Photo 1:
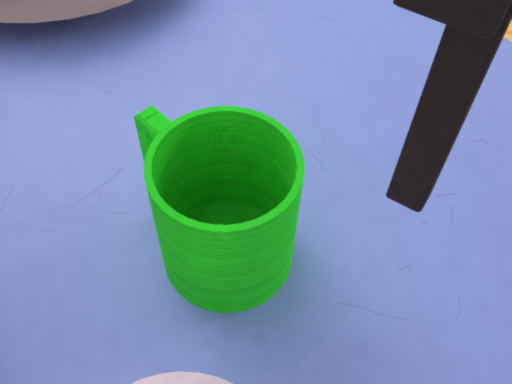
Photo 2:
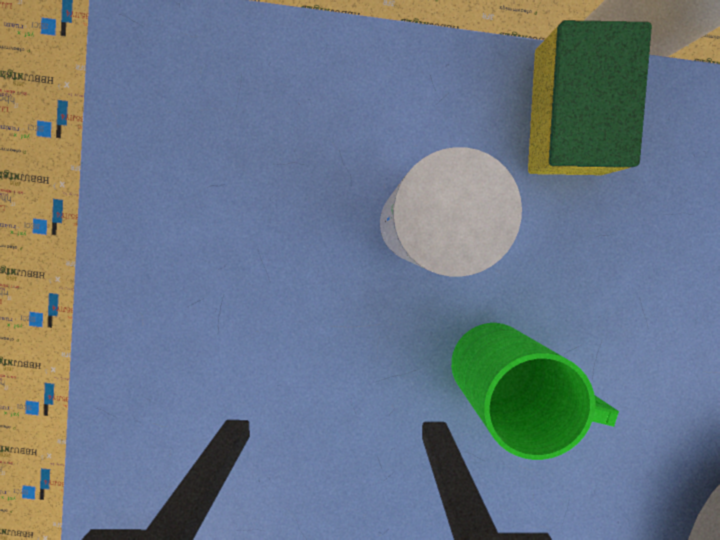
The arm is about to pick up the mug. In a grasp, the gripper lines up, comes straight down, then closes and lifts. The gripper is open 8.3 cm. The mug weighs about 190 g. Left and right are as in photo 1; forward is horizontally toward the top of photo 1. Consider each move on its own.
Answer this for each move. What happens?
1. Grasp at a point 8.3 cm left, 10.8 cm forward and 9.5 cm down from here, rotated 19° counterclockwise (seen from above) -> A finger hits the mug on the way in.
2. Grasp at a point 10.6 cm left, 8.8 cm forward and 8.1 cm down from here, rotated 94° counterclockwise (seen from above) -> It's held firmly, and lifts cleanly.
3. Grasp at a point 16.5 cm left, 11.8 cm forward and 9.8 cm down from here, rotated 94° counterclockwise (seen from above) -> The fingers miss it, and close on air.
